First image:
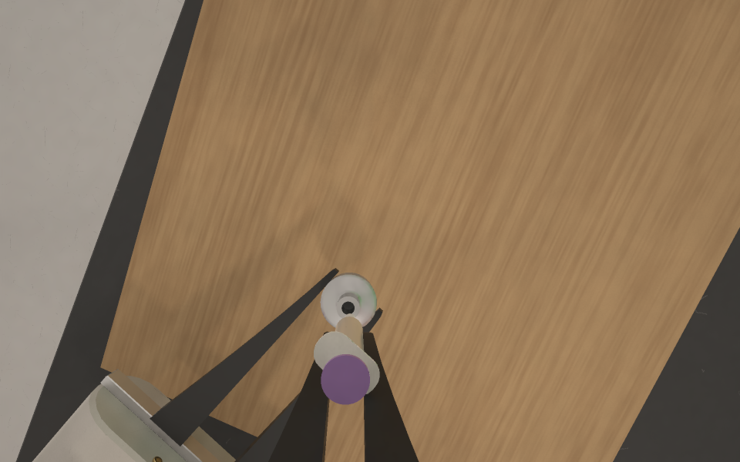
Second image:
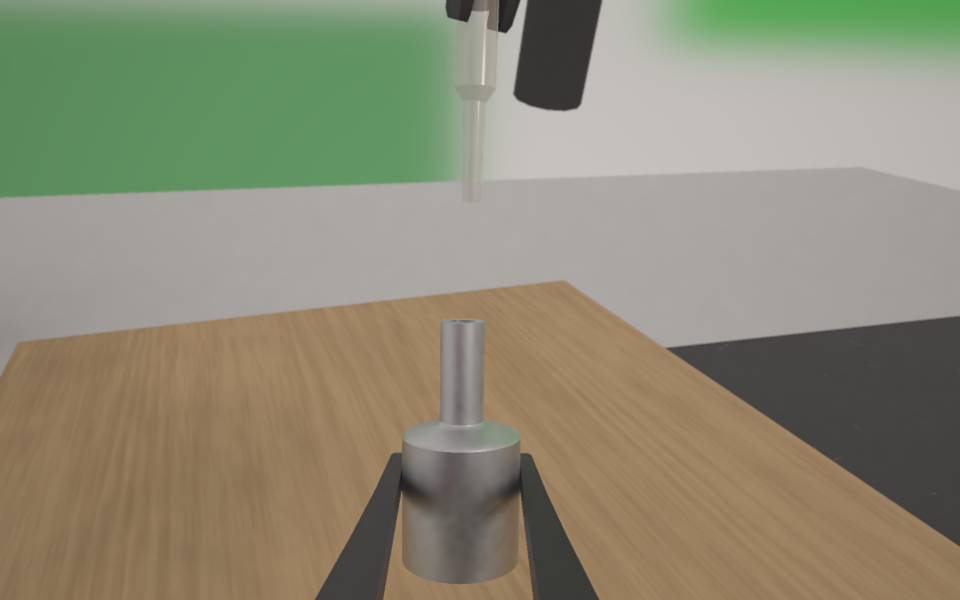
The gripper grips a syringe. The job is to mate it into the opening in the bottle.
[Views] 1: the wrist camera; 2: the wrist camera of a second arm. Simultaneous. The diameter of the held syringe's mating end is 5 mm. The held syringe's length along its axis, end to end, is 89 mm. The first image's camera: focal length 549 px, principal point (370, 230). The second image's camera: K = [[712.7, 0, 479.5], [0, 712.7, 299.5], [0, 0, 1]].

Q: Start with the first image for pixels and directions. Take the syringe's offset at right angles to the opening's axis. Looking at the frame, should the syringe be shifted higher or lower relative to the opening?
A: Higher

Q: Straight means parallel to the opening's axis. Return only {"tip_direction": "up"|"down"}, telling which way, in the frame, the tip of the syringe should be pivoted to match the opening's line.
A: {"tip_direction": "down"}

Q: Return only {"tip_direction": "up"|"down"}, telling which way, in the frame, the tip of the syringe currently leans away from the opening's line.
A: {"tip_direction": "up"}

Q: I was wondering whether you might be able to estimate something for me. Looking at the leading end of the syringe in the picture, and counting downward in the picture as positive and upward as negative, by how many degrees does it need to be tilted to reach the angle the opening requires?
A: +2.1°

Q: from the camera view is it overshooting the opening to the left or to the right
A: to the right

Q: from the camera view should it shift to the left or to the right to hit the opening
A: to the left
